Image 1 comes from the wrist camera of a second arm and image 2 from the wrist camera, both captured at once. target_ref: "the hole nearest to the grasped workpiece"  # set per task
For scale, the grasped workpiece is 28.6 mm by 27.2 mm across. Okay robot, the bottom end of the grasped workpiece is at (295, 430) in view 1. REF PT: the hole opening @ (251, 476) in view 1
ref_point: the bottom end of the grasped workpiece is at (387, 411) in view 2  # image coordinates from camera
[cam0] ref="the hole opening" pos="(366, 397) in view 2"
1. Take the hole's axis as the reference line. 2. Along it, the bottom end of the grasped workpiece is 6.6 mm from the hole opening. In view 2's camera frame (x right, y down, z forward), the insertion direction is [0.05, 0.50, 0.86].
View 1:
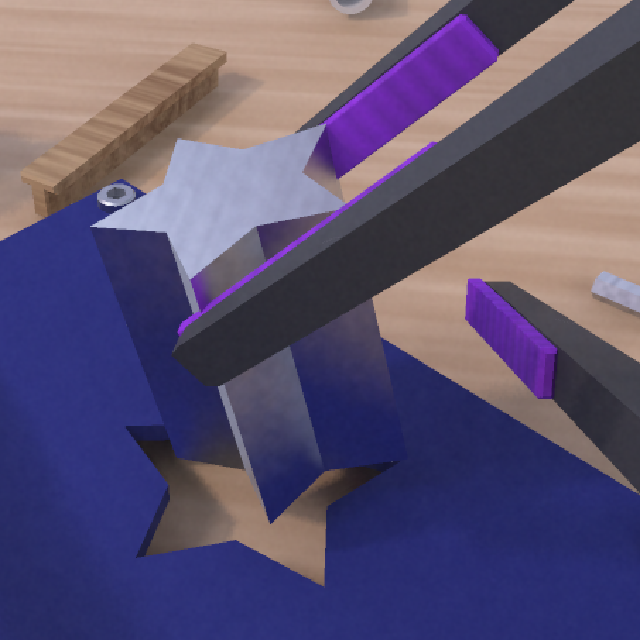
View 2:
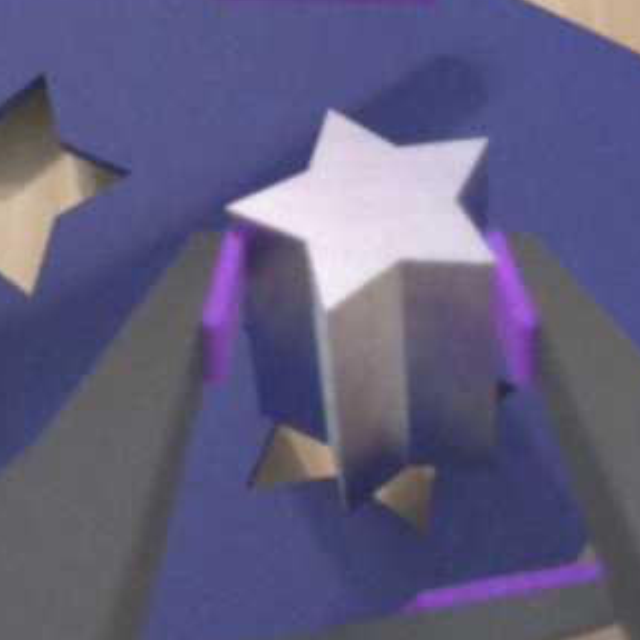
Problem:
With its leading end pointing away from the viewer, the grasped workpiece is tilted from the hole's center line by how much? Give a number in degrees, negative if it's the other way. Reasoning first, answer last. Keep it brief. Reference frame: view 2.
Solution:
Leading end at (387, 411)
30 mm back along its center line: (375, 238)
If it were straight, that would be at (381, 290)
The difference has a component of 55.5 px away from the viewer
At about 8.44 px/mm, that's 55.5 / 8.44 = 6.6 mm
Its upper end leans asin(6.6 / 30) = 13° that way, so its leading end points toward the viewer
Answer: -13
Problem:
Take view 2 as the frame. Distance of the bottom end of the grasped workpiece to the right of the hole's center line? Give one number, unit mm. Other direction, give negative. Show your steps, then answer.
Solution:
Leading end at (387, 411), hole at (366, 397)
Gap along the axis ≈ 6.6 mm
Pushed straight in, it lands at (388, 434)
Its miss has a component of 19.1 px to the right
Scale that way ≈ 8.16 px/mm
Offset = 19.1 / 8.16 = 2.3 mm
Answer: +2.3
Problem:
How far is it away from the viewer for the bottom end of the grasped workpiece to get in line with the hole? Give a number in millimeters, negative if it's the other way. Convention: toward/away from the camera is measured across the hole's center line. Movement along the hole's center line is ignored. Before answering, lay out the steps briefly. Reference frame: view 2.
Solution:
View 2: leading end at (387, 411), hole at (366, 397)
View 1: leading end at (295, 430), hole at (251, 476)
Let g be the gap along the axis, d the offset away from view 2's camera, and s the offset to the right in view 2
s ≈ 2.3 mm
In view 2 it looks -1.9 mm out along the axis: 0.42 g + 0.91 d - 0.01 s = -1.9
In view 1 it looks 5.5 mm out along the axis: 0.68 g + 0.14 d + 0.72 s = 5.5
Solving: g = 6.7 mm, d = -5.2 mm
Answer: +5.2
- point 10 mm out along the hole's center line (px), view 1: (250, 419)
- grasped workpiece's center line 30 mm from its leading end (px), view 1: (237, 233)
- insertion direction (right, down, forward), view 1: [0.06, 0.78, 0.62]
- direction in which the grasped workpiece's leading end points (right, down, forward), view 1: [0.27, 0.78, 0.57]
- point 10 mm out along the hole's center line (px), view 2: (364, 361)
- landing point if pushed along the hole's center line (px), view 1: (294, 468)
